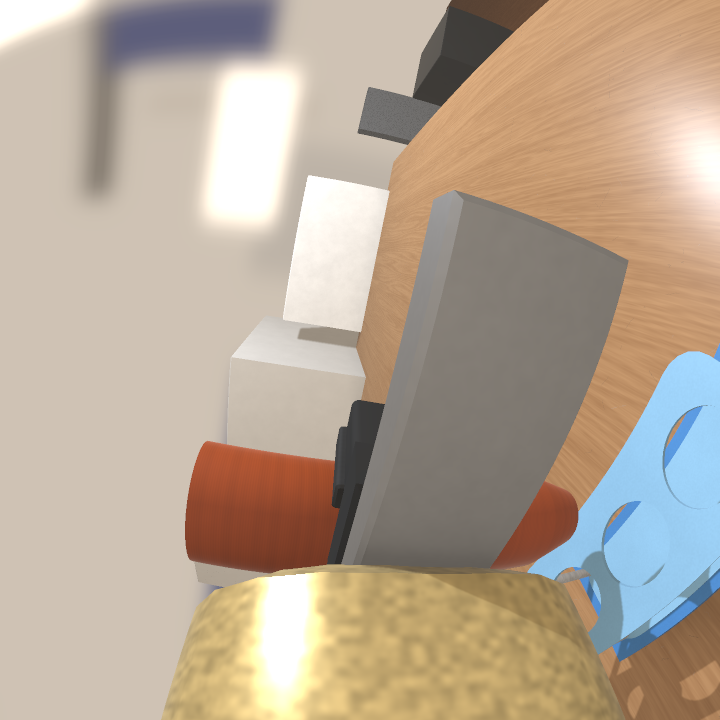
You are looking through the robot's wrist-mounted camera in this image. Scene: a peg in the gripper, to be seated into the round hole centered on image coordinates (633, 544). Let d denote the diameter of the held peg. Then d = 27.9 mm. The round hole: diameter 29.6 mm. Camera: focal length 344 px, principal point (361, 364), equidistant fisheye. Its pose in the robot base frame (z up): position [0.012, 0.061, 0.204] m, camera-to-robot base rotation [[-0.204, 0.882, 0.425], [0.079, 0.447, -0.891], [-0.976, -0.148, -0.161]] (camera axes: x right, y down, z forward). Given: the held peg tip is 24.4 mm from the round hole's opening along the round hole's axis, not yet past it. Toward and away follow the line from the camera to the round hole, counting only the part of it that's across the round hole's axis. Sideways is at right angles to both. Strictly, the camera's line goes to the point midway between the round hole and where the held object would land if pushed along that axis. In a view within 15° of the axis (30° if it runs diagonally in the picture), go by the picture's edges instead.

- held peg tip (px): (556, 516)
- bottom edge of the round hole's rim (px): (635, 587)
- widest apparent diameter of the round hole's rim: 87 px
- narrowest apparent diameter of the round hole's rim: 68 px
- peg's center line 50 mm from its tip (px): (417, 523)
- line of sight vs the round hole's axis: 35 deg
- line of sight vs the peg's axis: 42 deg
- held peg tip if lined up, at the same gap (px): (588, 557)
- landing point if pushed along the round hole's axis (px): (602, 510)
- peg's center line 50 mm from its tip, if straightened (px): (412, 523)

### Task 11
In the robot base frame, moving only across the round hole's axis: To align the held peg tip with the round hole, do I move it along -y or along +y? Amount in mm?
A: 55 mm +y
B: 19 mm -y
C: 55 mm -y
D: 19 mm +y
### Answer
D

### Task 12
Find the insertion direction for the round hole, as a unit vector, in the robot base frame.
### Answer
[0.00, 0.00, -1.00]

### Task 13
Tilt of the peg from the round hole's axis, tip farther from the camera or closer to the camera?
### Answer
farther

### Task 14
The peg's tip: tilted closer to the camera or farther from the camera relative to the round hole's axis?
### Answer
farther

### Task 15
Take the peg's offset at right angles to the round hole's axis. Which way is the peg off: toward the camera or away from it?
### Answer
Away from the camera, 12 mm.

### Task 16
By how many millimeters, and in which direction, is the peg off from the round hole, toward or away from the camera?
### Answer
12 mm away from the camera

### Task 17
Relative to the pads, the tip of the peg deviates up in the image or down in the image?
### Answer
down
